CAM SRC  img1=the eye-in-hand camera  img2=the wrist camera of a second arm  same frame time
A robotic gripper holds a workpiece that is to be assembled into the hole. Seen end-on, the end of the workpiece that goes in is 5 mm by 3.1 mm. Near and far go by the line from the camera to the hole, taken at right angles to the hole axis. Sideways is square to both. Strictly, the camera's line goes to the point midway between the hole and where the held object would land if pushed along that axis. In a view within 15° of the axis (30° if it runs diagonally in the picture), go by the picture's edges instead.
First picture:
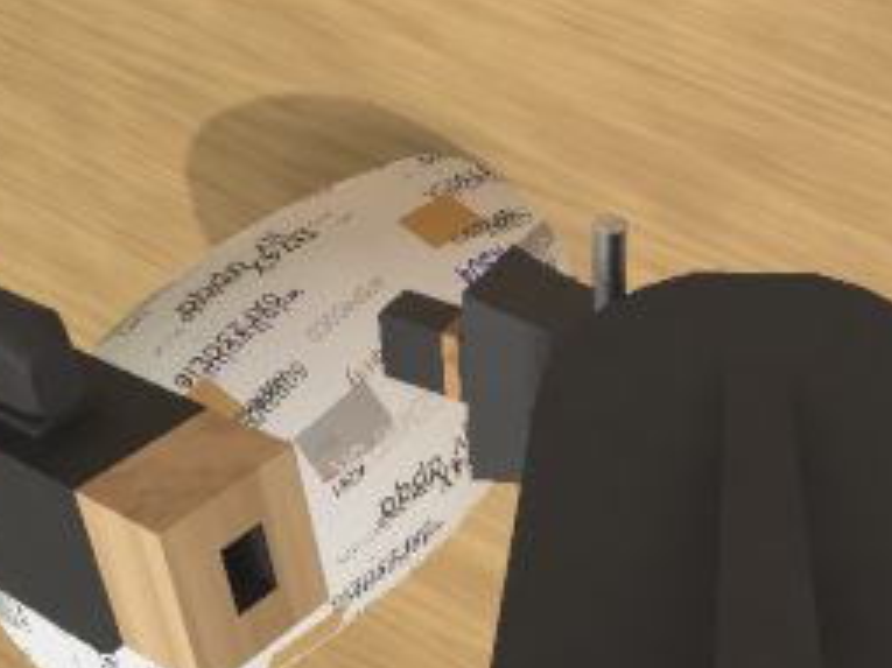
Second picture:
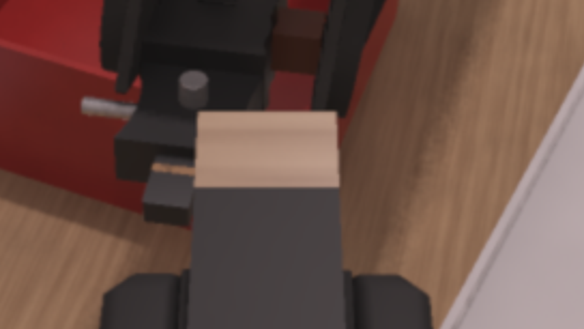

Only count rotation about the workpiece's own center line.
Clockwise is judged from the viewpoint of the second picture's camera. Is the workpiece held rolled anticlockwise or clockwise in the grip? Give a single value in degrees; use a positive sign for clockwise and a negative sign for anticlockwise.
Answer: -5.9
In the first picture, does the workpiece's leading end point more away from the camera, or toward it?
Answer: away
